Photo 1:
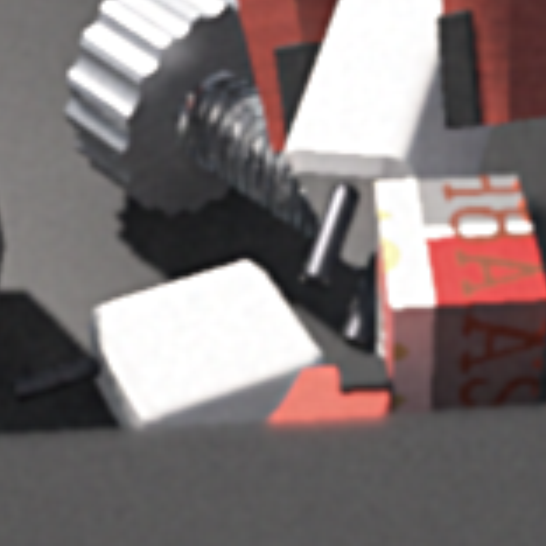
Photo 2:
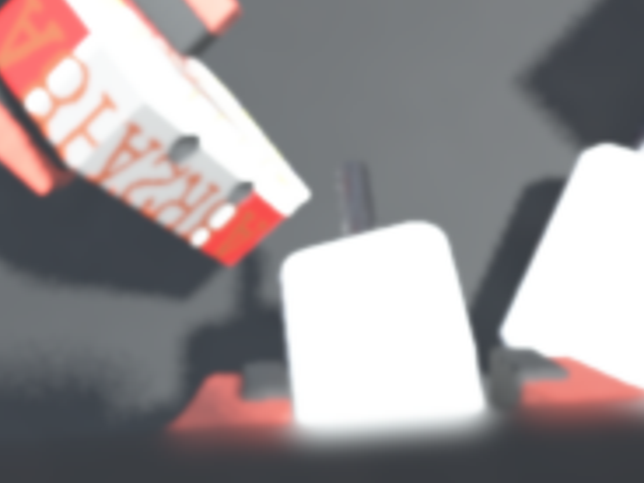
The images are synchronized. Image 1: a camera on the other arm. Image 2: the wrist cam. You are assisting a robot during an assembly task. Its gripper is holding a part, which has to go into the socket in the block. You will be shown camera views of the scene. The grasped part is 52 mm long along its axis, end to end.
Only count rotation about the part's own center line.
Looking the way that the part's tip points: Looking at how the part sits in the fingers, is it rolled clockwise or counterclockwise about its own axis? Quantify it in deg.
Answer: counterclockwise, 15°
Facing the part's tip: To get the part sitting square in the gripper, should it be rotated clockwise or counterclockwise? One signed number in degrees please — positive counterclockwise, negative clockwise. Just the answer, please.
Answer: 15
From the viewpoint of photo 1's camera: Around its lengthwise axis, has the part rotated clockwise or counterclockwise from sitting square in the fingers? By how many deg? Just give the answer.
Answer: clockwise, 15°
